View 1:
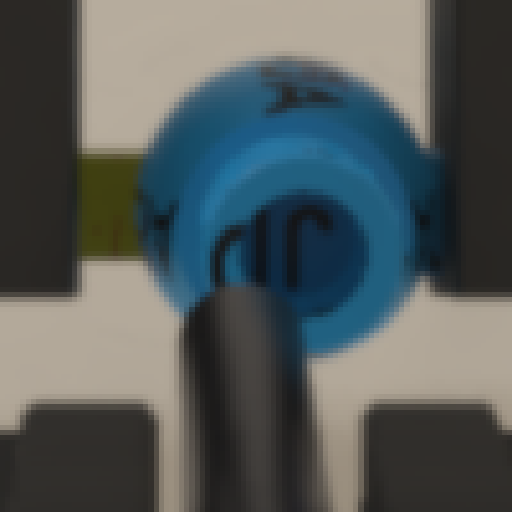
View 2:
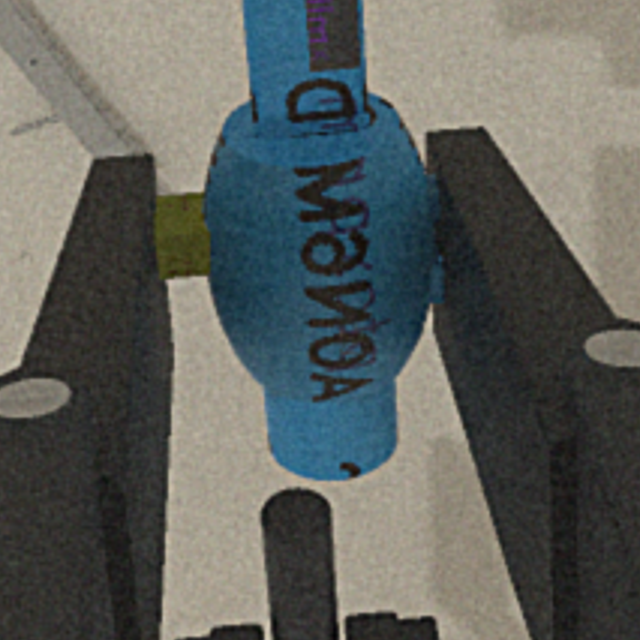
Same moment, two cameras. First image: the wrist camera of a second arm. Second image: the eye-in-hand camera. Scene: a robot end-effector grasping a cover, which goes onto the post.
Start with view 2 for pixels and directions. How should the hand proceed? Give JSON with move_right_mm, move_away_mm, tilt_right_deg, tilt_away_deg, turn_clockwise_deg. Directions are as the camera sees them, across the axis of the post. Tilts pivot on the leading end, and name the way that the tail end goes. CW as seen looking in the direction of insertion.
{"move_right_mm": -4.0, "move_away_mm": 1.8, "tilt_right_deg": 1, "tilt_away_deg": -7, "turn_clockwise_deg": 0}
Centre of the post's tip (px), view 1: (241, 345)
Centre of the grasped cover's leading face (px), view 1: (303, 255)
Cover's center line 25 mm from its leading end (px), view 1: (282, 201)
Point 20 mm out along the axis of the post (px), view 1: (232, 249)
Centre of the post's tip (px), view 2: (296, 515)
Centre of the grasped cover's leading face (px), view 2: (333, 440)
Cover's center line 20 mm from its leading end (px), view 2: (320, 255)
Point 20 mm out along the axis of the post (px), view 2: (284, 363)
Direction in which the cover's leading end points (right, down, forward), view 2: [0.07, 0.89, 0.45]
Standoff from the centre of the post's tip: 11.8 mm
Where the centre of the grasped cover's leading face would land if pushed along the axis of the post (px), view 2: (338, 526)
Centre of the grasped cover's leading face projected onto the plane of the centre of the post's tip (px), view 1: (313, 312)
